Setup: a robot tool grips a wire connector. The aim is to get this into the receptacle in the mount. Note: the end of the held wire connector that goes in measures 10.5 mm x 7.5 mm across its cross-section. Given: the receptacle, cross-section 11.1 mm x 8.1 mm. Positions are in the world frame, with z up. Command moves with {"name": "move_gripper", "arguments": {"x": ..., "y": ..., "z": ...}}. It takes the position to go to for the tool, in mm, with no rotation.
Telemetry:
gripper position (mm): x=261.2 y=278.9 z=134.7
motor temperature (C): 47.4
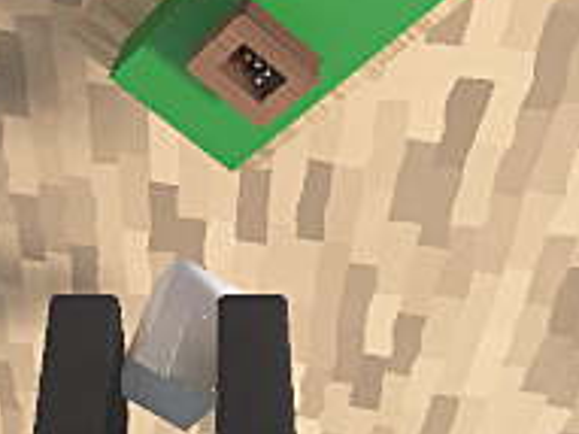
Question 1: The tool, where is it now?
x=261.2 y=278.9 z=134.7
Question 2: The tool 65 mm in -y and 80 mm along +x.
{"name": "move_gripper", "arguments": {"x": 341.2, "y": 213.9, "z": 134.7}}
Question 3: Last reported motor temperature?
47.4 C
